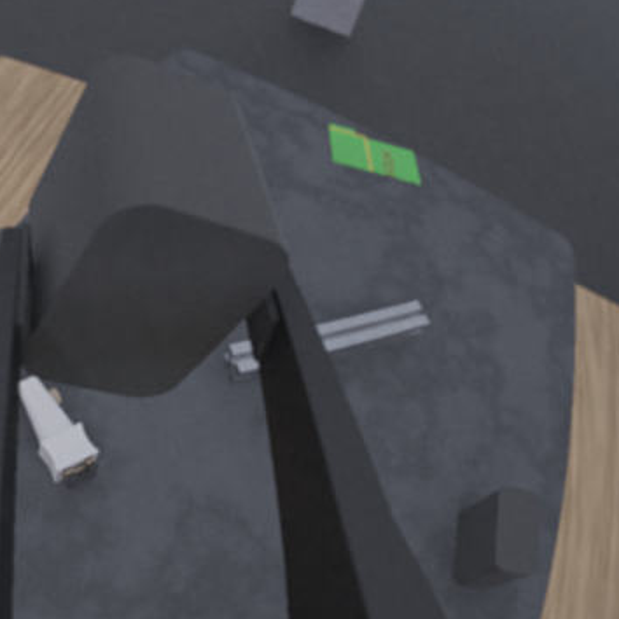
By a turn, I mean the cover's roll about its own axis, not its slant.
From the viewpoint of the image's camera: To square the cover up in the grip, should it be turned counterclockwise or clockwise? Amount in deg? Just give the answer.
22 degrees counterclockwise
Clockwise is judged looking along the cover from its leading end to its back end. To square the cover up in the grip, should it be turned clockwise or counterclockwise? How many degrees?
22 degrees clockwise
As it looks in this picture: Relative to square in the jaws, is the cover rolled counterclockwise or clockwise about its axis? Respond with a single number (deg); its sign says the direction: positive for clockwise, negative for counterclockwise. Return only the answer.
22
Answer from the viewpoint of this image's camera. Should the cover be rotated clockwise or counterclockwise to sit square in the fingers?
Counterclockwise
